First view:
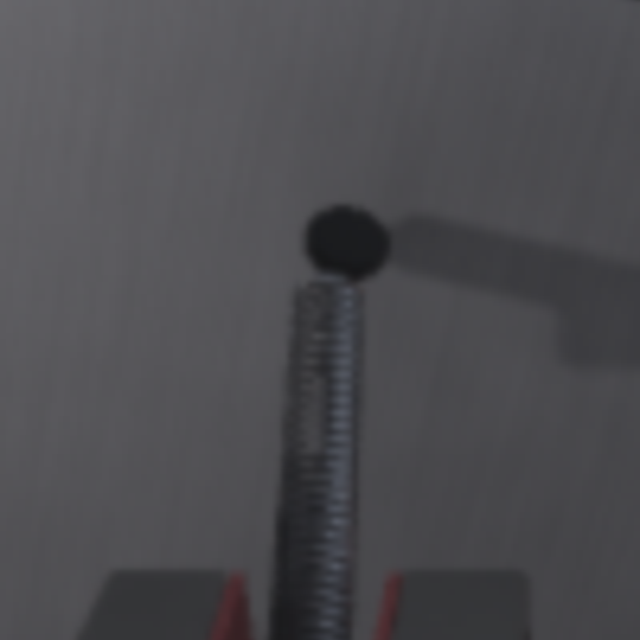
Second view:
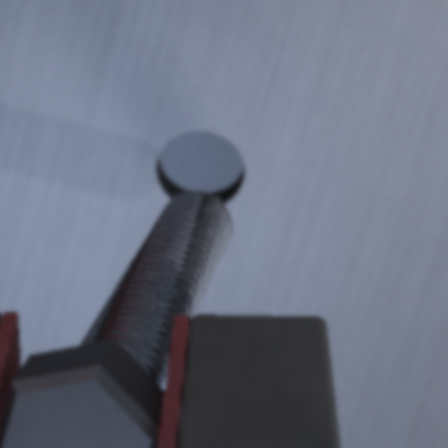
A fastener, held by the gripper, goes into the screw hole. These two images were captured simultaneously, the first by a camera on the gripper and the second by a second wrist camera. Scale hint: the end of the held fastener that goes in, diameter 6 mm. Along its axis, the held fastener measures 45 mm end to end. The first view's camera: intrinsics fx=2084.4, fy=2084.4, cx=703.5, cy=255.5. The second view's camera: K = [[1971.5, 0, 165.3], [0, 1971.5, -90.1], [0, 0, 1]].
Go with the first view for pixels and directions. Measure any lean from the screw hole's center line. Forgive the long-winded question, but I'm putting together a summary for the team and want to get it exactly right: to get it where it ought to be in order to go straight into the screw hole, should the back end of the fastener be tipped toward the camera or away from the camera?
Toward
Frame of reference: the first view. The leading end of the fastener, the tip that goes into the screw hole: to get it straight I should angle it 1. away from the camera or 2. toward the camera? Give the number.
1
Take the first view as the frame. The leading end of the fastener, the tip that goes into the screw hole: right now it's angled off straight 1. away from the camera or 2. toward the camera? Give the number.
2
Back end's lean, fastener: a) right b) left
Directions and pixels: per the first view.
a
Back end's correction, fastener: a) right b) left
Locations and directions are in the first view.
b
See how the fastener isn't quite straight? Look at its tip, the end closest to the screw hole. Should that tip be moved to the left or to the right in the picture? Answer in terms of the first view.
Right
